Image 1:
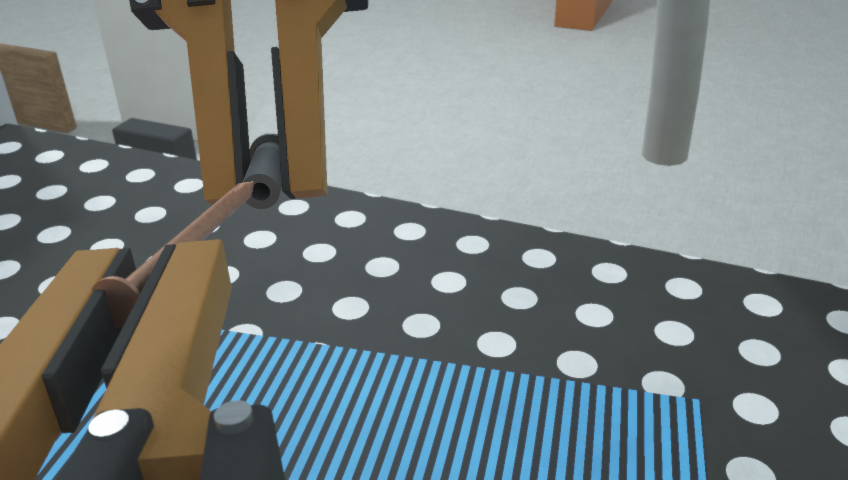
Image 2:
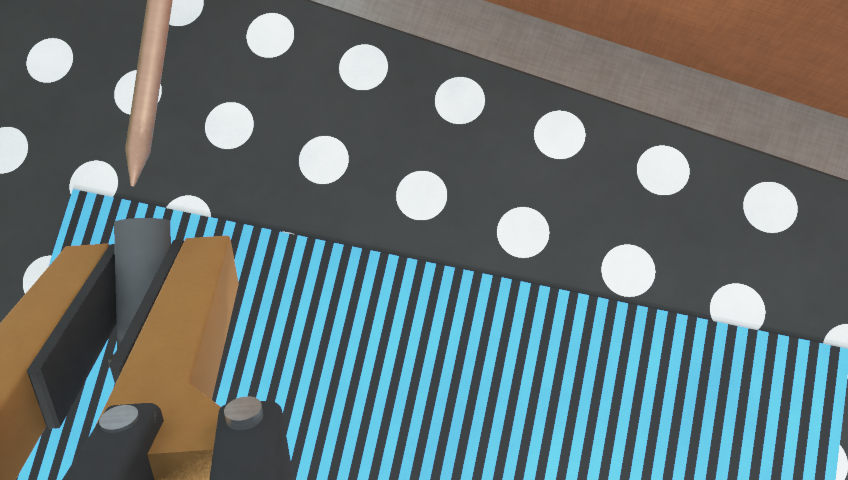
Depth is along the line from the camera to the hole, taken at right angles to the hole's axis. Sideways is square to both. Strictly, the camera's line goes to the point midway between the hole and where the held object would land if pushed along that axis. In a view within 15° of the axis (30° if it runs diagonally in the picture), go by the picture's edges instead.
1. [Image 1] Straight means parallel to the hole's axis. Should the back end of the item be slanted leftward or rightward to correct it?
It should be slanted rightward.
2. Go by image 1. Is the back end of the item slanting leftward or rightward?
It slants leftward.
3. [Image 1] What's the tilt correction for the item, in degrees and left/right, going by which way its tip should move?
13° left
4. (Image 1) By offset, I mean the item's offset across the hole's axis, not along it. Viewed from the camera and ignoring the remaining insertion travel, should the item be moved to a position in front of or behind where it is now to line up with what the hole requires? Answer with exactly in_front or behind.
behind
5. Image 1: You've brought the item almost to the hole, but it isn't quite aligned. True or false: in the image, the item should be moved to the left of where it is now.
False
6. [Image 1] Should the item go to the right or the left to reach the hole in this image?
The right
